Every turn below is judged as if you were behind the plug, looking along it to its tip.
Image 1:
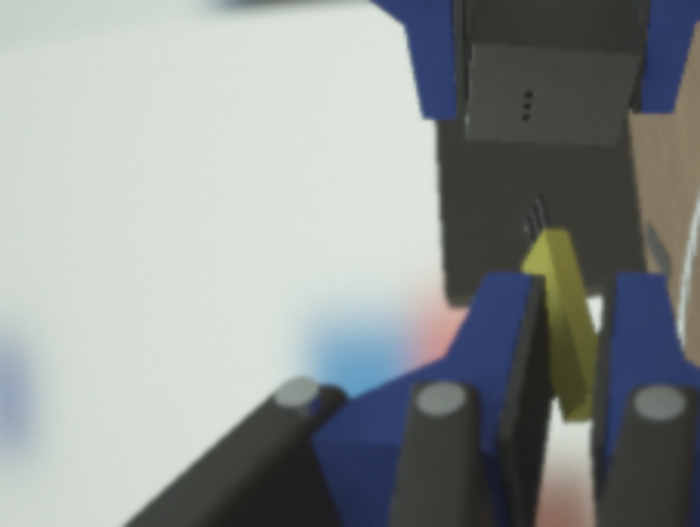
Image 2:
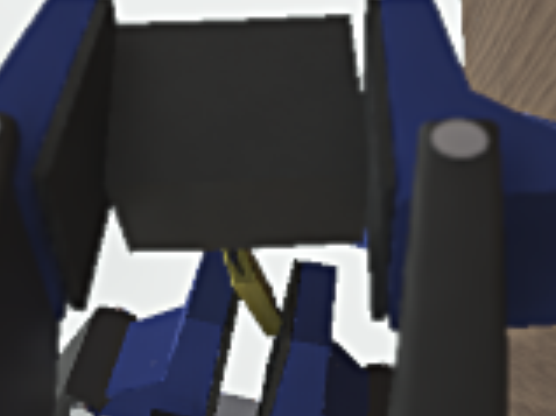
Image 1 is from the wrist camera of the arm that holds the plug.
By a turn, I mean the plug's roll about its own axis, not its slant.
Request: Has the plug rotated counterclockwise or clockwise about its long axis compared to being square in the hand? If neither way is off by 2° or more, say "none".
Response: Clockwise
